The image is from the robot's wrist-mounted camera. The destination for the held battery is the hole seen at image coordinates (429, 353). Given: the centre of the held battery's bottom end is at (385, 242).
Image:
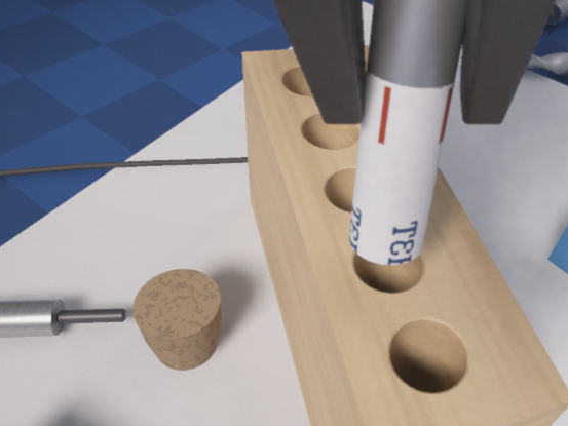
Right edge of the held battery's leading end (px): (421, 251)
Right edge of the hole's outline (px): (467, 365)
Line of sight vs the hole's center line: 30 deg
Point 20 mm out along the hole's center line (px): (453, 295)
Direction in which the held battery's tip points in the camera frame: [-0.13, 0.83, 0.54]
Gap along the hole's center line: 12.0 mm
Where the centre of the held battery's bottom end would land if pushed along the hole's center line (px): (377, 278)
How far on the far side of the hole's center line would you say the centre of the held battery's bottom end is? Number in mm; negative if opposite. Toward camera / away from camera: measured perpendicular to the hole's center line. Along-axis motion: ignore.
13.1
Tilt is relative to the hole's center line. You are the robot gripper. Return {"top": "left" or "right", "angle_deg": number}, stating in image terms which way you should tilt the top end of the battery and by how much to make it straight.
{"top": "right", "angle_deg": 5}
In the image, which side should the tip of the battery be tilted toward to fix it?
Left
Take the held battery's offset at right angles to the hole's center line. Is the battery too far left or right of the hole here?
left
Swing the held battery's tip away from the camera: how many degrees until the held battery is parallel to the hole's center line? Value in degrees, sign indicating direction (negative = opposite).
13
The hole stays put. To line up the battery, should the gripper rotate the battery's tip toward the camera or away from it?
Rotate the tip 13° away from the camera.
